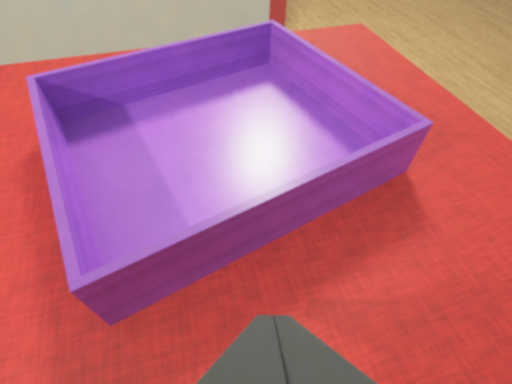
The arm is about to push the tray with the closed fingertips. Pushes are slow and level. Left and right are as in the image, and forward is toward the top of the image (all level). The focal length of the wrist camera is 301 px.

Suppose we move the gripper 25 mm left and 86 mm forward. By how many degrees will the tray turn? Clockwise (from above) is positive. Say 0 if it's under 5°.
0
